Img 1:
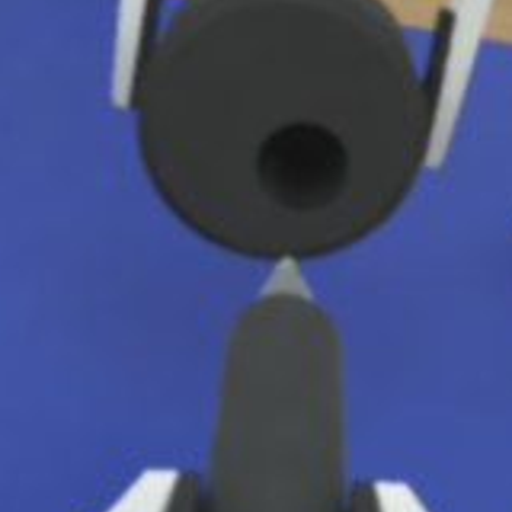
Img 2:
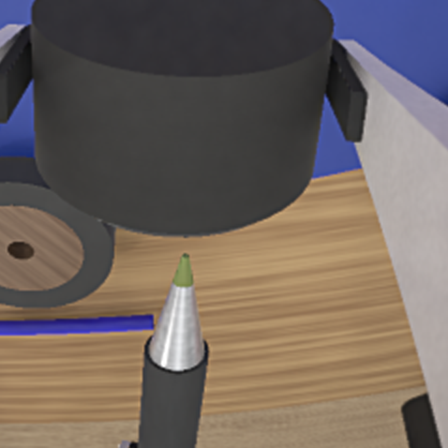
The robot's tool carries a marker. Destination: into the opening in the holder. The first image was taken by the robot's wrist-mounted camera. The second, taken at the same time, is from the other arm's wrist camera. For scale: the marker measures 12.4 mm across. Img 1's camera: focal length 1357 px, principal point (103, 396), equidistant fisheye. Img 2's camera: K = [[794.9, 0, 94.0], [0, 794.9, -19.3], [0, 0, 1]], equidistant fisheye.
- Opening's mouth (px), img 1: (302, 166)
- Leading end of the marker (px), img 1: (286, 262)
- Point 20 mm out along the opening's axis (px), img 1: (302, 216)
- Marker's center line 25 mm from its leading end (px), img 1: (282, 351)
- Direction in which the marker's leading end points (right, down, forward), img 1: [0.14, -0.46, 0.88]
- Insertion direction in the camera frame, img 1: [0.14, -0.46, 0.88]
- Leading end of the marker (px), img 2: (185, 255)
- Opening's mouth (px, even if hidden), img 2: (201, 147)
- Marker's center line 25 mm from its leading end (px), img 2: (176, 353)
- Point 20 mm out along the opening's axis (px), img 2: (192, 249)
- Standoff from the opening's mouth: 25.0 mm
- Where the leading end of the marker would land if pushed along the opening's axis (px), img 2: (195, 132)
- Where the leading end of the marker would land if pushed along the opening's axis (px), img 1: (289, 195)

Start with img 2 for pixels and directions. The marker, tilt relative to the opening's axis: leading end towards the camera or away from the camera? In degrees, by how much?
0°

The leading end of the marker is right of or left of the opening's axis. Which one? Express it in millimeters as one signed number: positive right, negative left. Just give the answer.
-1.1

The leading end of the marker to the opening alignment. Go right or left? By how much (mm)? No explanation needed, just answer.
1.1 mm right

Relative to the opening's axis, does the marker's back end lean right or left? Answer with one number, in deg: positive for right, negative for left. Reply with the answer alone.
0

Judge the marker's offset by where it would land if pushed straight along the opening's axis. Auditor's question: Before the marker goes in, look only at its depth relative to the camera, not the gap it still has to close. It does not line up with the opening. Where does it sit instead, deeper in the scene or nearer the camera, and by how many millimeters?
Deeper in the scene, 4.5 mm

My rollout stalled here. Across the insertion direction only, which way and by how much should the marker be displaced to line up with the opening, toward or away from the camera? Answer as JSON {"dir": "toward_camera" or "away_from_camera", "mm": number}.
{"dir": "toward_camera", "mm": 4.5}
